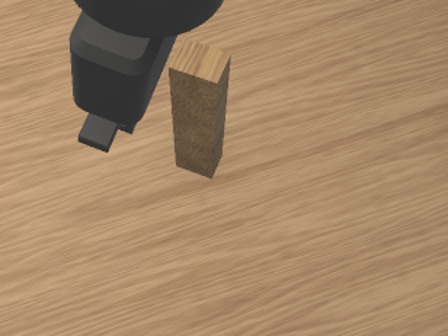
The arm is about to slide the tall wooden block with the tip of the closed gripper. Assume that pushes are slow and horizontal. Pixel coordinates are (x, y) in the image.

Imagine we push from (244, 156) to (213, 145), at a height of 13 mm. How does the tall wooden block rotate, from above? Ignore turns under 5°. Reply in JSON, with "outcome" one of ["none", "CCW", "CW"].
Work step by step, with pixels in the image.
In the image, it goes mostly left.
The center of mass is at (199, 118). Projected to the push's height, it's at (199, 152).
The push's line passes above the center of mass.
Pushing left, above the center of mass, turns it counterclockwise.
Answer: {"outcome": "CCW"}
